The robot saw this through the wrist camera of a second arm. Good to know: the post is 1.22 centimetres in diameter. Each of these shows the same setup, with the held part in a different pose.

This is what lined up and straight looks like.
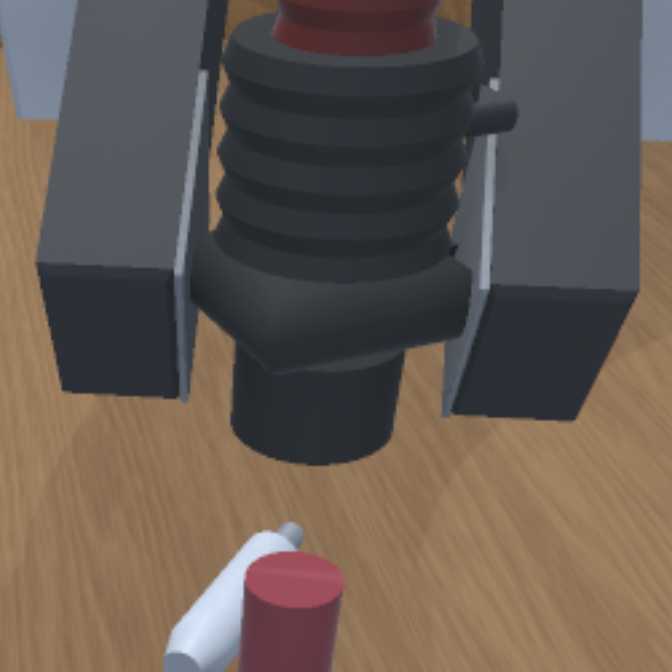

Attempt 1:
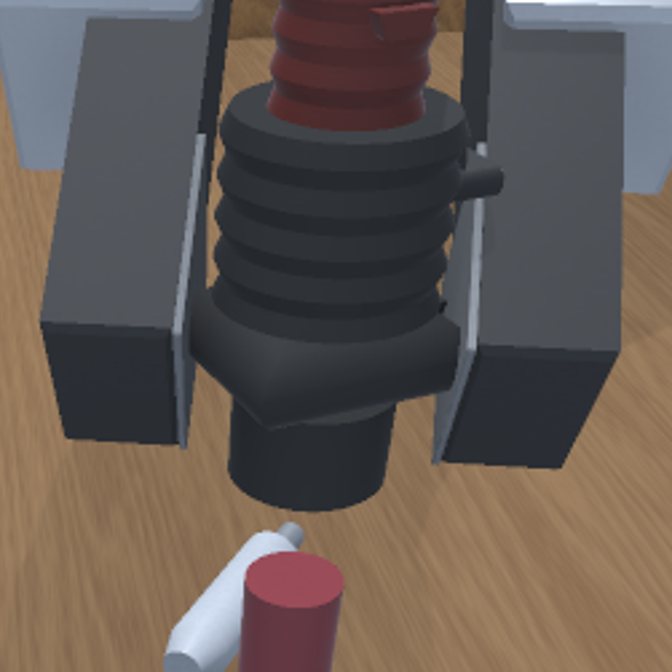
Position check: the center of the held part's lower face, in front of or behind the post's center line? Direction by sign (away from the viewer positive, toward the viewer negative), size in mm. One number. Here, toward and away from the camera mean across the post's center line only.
0
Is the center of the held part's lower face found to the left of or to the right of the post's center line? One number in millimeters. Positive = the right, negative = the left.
0
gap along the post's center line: 14 mm

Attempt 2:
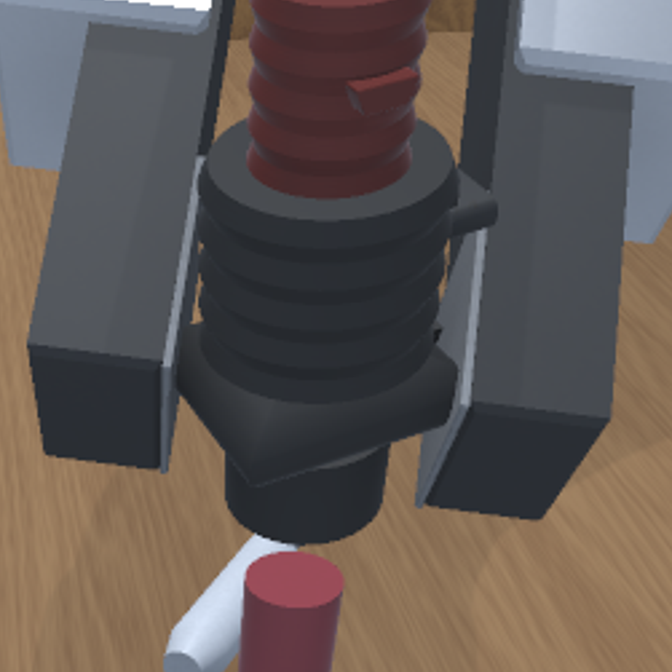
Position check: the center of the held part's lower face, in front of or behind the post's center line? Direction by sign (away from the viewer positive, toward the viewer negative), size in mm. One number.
-2
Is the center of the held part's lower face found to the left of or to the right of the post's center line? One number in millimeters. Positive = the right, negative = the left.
0
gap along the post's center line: 13 mm

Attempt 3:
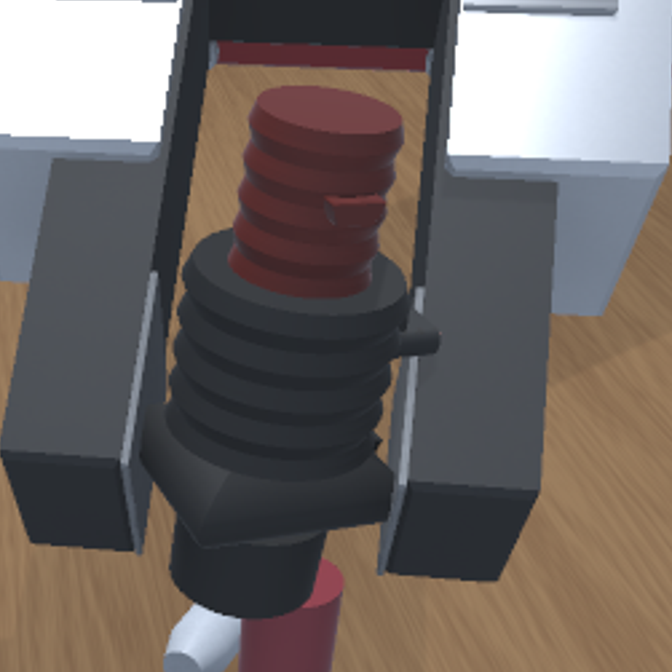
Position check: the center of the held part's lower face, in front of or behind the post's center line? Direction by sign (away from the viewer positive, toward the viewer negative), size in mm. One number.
-2
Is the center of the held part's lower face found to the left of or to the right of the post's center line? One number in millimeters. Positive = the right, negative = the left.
-6
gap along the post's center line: 1 mm

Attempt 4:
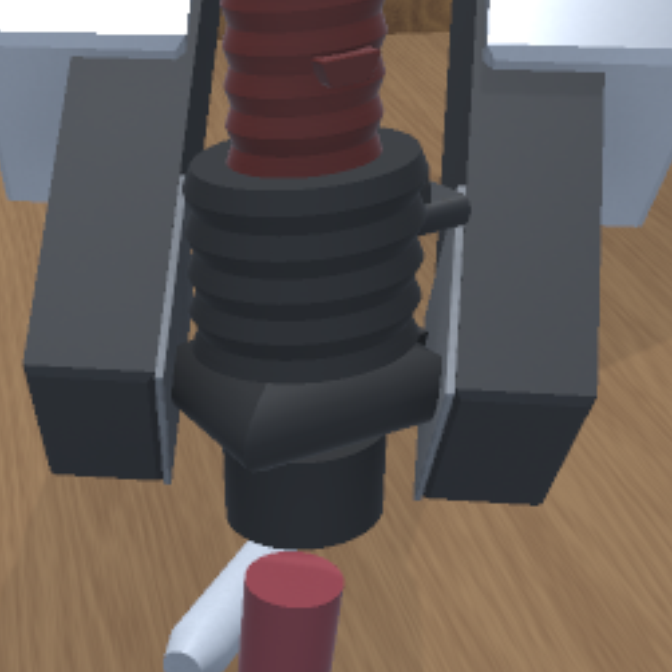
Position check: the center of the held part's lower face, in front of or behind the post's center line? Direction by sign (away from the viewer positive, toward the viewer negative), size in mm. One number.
-2
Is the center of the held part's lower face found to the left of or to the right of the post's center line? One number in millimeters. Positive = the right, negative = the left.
0
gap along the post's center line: 11 mm

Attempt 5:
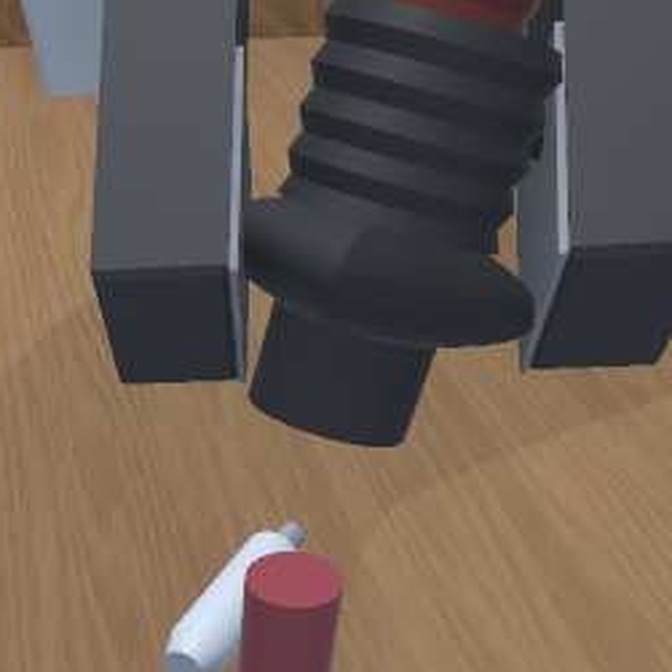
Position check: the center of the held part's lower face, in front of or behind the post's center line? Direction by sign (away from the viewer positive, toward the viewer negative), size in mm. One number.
0
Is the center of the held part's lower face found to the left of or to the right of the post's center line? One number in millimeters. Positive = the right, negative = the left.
1
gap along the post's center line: 21 mm
